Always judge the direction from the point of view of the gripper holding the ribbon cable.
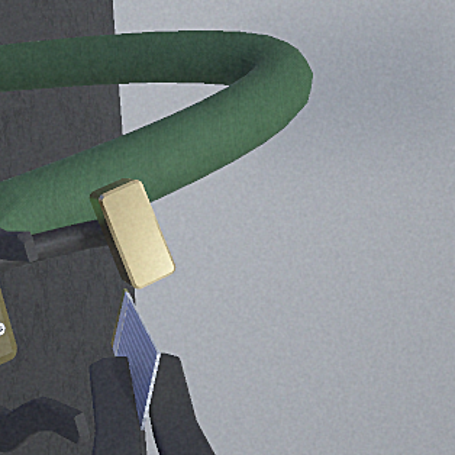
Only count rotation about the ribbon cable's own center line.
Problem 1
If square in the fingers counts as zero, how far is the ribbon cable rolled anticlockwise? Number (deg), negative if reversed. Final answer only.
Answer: -19.2
